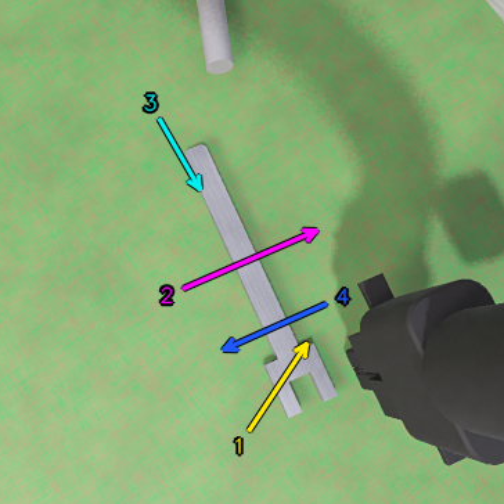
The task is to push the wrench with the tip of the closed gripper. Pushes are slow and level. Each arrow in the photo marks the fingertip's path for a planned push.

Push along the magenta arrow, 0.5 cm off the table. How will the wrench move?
It slides, and turns clockwise by about 40° (seen from above).
